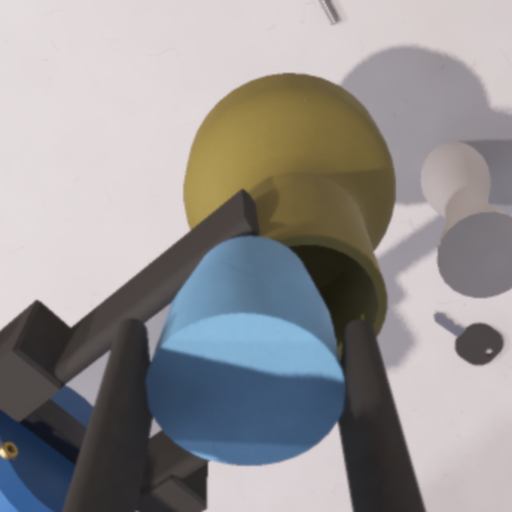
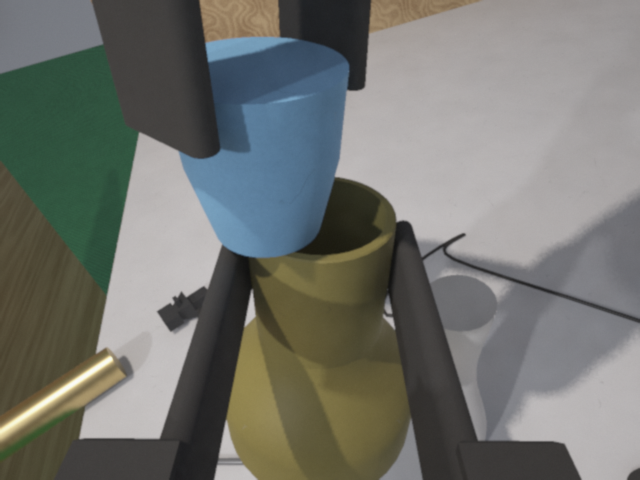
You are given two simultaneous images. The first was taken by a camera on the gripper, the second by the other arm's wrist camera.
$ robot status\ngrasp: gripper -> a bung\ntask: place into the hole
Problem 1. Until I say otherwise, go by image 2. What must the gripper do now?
Tilt the bung's rear end 2.6° away from the camera, pivoting on its leading end. Shift the bung 1.31 cm right and 0.44 cm away from the camera. Then slide it straight in.
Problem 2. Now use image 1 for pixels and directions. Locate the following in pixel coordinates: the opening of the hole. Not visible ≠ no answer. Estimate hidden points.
[303, 311]
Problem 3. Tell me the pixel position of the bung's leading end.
[251, 288]
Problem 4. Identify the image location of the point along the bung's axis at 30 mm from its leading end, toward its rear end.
[246, 371]
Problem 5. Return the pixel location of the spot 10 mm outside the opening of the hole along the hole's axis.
[306, 335]
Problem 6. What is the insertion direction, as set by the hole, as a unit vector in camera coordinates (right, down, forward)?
[0.01, -0.58, 0.82]
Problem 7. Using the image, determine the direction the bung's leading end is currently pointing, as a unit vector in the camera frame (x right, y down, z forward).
[0.05, -0.60, 0.80]
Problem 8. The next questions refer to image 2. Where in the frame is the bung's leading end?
[268, 221]
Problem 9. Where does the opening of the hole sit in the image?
[320, 212]
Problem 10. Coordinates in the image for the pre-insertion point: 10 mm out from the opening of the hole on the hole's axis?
[320, 178]
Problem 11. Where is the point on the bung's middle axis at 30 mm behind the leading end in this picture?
[257, 103]
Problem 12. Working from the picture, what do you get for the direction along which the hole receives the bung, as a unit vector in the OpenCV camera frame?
[-0.01, 0.79, 0.61]
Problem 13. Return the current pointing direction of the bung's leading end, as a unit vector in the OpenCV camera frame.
[-0.01, 0.76, 0.65]
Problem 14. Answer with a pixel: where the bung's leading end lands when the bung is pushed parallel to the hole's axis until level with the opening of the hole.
[268, 224]
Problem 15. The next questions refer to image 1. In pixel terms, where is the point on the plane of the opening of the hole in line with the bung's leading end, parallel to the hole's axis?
[251, 286]
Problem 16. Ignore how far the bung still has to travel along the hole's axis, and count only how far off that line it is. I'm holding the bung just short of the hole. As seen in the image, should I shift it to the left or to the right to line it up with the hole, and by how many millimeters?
To the right, 11.4 mm
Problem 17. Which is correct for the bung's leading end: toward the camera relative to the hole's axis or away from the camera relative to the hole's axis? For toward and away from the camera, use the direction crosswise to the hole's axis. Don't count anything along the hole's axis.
Toward
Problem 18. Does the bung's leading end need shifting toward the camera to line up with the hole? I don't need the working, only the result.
No
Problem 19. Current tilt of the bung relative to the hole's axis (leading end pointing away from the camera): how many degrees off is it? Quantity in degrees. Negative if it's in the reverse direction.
-1.5
